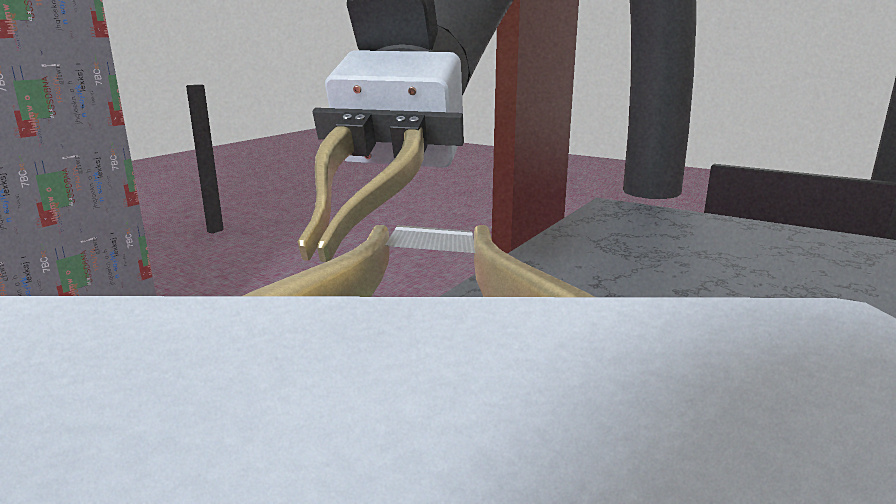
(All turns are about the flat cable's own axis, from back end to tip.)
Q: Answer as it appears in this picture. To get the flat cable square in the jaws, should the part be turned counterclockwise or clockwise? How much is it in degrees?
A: counterclockwise, 4 deg
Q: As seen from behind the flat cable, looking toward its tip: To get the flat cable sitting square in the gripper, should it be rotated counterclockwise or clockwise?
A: counterclockwise
